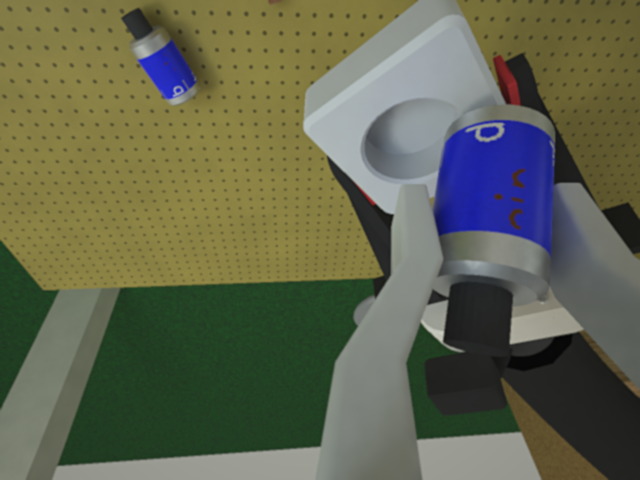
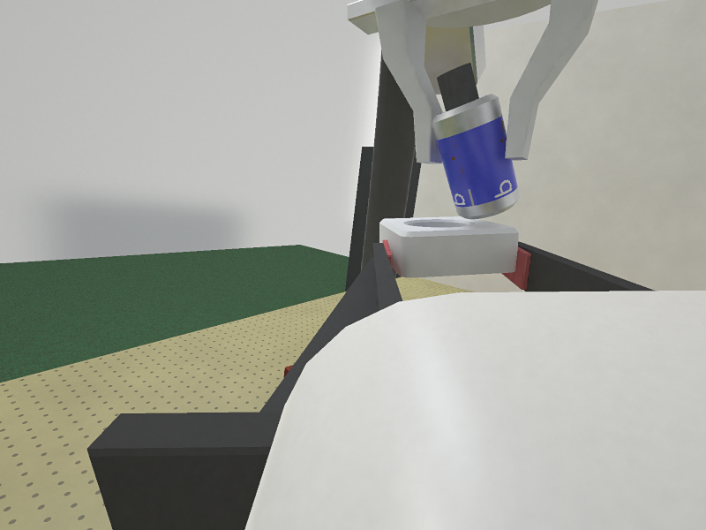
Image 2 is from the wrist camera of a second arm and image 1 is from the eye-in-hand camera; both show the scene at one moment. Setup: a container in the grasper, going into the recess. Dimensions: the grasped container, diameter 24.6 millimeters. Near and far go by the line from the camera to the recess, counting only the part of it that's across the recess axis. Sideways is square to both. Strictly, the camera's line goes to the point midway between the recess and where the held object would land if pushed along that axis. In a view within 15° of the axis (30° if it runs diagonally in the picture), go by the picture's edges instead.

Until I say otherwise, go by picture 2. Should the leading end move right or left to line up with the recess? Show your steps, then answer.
Leading end at [488, 209], recess at [438, 222]
Gap along the axis ≈ 5.7 mm
Pushed straight in, it lands at [487, 222]
Its miss has a component of 49.1 px right
Scale that way ≈ 2.49 px/mm
Offset = 49.1 / 2.49 = 19.7 mm
Answer: Left
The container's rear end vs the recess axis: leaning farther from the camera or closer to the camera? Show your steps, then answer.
If it were straight, the container would be seen about 86° from end-on
It's seen about 73° from end-on
Its rear end leans 86 - 73 = 13° closer to the camera, so its leading end points farther from the camera
Answer: Closer
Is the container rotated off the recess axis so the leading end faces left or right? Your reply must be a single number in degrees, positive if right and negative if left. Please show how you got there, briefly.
Leading end at [488, 209]
50 mm back along its center line: [455, 80]
If it were straight, that would be at [497, 74]
The difference has a component of 42.7 px left
At about 2.87 px/mm, that's 42.7 / 2.87 = 14.9 mm
Its rear end leans asin(14.9 / 50) = 17° that way, so its leading end points right
Answer: +17
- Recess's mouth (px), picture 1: [413, 146]
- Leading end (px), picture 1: [496, 134]
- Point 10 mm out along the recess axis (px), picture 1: [418, 170]
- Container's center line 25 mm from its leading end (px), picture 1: [487, 223]
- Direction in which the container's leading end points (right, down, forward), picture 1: [0.25, -0.91, 0.34]
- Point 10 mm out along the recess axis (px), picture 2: [439, 198]
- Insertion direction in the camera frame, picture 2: [0.02, 0.97, 0.24]
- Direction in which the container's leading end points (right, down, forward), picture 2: [0.36, 0.88, 0.33]
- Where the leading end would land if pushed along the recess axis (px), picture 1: [490, 120]
